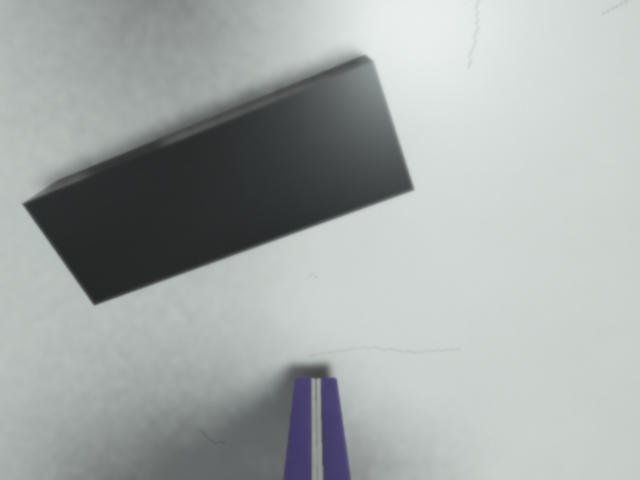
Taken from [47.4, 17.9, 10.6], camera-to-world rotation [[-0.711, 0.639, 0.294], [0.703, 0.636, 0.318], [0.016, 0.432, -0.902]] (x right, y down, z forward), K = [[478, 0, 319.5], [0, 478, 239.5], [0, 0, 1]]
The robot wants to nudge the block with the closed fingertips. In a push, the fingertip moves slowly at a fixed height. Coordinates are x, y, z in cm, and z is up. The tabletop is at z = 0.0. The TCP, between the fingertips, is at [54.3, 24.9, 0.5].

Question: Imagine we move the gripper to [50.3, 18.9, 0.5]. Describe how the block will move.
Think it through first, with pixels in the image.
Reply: The push goes from [316, 400] to [250, 153].
In the image, it goes mostly up.
The center of mass is at [224, 184]. Projected to the push's height, it's at [226, 180].
The push's line passes right of the center of mass.
Pushing up, right of the center of mass, turns it counterclockwise.
Answer: It slides, and turns counterclockwise by about 35° (seen from above).
